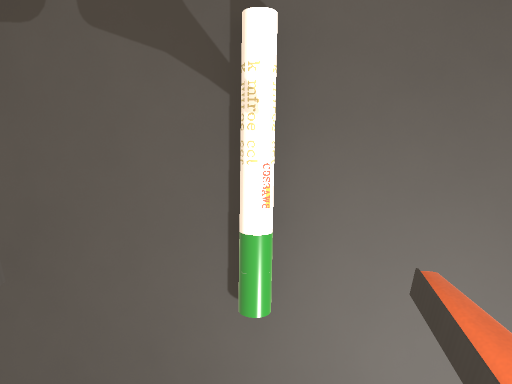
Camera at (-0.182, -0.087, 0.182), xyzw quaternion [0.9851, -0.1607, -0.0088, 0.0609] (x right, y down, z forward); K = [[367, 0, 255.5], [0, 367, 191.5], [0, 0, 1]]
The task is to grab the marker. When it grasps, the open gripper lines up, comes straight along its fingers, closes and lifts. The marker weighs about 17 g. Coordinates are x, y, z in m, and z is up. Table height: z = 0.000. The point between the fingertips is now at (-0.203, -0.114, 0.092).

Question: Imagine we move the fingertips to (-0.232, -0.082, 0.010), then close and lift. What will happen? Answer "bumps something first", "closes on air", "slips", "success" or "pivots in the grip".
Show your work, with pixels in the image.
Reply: Open fingertips: (37, 165) and (261, 174)
Their height above the table: 0.010 m
Way in: a finger hits the marker at (261, 186).
Answer: bumps something first
